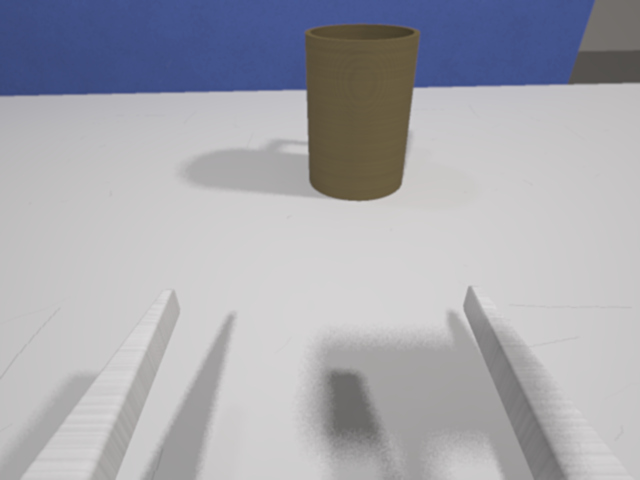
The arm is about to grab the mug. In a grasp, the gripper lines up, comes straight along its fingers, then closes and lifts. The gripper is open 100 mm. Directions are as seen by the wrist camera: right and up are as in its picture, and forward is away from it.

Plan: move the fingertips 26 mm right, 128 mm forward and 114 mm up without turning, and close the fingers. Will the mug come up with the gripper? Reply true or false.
true

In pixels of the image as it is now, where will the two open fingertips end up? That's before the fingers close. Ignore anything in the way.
[284, 99] and [434, 98]

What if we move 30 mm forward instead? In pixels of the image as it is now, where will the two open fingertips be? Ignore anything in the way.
[202, 289] and [439, 286]

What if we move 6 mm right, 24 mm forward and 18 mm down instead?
[212, 334] and [457, 331]
